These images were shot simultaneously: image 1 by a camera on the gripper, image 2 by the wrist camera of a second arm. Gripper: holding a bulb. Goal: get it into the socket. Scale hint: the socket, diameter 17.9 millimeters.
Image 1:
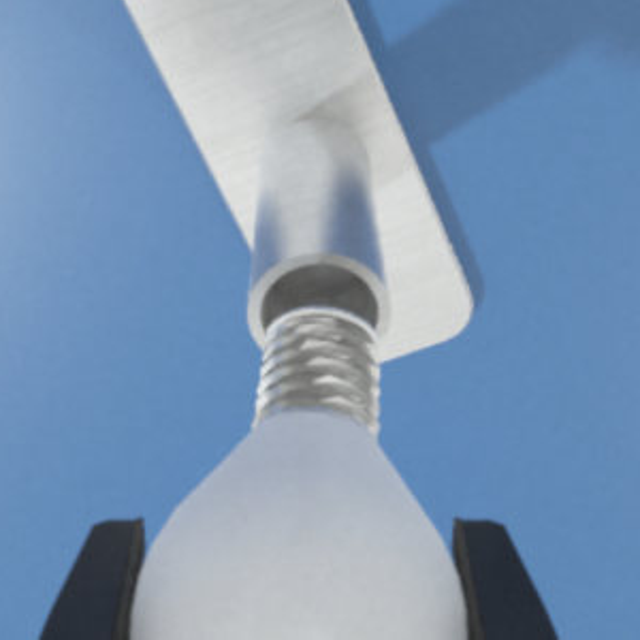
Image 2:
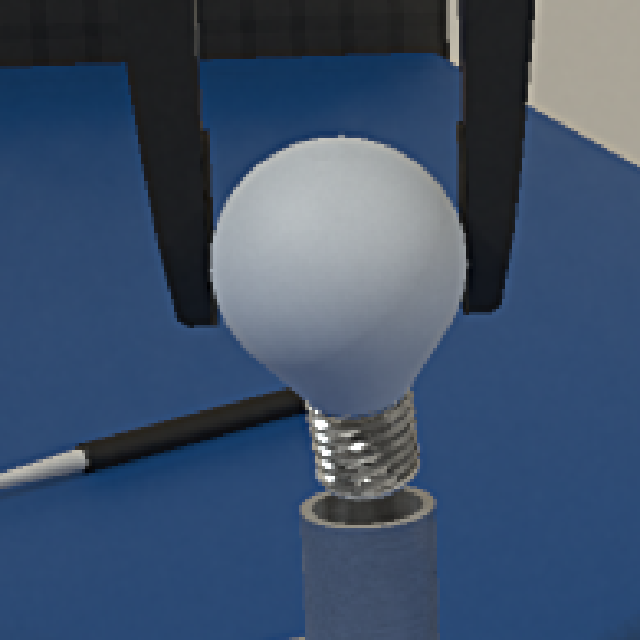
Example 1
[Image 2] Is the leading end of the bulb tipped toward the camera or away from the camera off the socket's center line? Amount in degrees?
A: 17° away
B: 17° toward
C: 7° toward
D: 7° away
A
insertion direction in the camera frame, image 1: [0.00, -0.37, 0.93]

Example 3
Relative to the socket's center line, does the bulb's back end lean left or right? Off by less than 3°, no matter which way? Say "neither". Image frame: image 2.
left

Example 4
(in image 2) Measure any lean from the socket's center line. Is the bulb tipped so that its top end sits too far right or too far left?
left
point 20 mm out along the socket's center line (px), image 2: x=363, y=386
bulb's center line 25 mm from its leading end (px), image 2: x=351, y=341
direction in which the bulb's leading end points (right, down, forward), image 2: [0.03, 0.87, 0.50]
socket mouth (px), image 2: x=367, y=505
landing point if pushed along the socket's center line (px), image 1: x=322, y=314
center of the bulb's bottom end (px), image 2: x=369, y=470
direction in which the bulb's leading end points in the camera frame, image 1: [0.09, -0.63, 0.77]
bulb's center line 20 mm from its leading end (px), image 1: x=312, y=469
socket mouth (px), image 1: x=319, y=314
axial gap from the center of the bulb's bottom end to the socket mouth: 5.9 mm
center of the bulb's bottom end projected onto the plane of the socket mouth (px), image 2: x=370, y=505
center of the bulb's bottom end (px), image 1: x=323, y=339

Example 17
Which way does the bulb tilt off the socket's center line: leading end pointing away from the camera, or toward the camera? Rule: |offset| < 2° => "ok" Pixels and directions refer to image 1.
toward
